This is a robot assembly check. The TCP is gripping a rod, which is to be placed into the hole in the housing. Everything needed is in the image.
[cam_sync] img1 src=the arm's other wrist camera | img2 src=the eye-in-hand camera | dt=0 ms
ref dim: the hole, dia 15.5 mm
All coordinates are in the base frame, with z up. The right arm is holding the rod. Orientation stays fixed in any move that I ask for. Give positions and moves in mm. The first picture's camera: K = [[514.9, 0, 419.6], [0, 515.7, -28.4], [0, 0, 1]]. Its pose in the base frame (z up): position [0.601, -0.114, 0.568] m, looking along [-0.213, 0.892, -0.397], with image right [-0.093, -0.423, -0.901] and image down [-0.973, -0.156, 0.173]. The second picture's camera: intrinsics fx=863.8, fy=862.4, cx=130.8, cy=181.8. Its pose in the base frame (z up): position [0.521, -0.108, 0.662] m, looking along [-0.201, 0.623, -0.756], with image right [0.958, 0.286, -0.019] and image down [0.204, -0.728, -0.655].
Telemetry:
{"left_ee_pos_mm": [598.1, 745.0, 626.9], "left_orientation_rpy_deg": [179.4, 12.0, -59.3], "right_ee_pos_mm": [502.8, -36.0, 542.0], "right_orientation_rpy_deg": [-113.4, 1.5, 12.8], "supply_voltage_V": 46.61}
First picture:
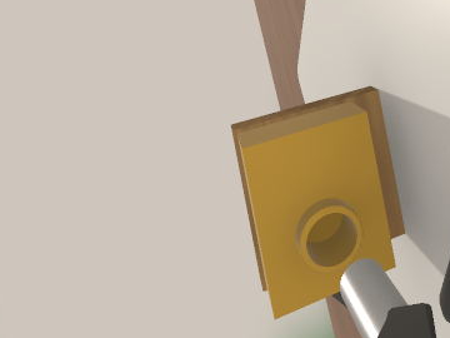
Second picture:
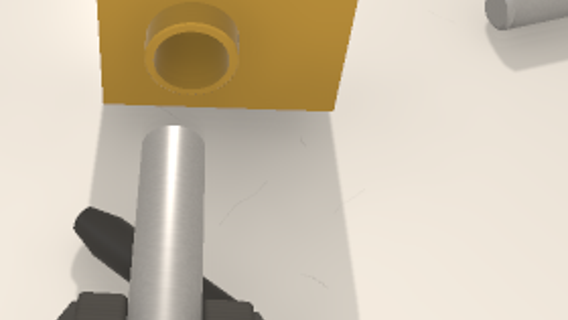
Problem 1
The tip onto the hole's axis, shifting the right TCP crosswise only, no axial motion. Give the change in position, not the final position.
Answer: [2.7, 0.6, 2.2]
